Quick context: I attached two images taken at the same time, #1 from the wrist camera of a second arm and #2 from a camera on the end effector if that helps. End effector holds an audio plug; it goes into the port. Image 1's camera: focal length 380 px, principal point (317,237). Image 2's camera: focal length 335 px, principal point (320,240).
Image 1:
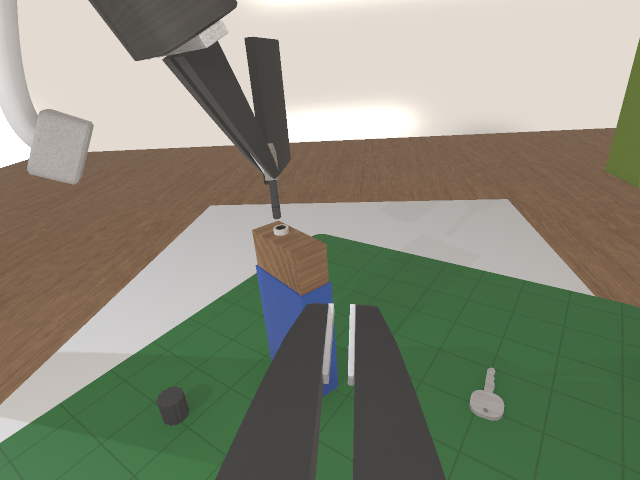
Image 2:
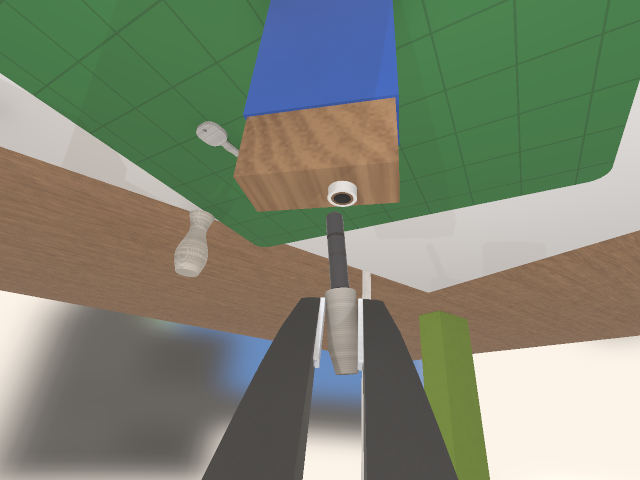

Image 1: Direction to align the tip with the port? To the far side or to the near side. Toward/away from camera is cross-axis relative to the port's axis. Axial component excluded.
Far side
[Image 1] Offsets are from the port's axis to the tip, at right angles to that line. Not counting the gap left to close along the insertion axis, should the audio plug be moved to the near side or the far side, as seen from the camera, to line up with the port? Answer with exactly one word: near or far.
far
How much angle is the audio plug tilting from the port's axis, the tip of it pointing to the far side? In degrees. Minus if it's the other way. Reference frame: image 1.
-7
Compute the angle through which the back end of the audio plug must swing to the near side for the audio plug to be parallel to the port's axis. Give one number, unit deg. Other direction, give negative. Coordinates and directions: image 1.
7
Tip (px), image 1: (277,218)
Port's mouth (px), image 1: (280,227)
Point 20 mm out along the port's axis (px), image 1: (277,203)
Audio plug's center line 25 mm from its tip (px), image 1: (273,185)
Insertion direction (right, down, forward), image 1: [0.07, 0.90, 0.43]
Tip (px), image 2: (334,214)
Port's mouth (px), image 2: (342,198)
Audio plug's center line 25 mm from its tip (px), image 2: (339,278)
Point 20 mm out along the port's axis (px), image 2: (340,243)
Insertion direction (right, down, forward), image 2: [0.06, -0.88, 0.46]
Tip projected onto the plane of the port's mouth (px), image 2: (335,194)
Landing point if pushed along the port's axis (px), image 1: (278,229)
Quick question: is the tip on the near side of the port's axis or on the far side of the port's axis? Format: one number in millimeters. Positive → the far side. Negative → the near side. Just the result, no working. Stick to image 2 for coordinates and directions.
-2.9
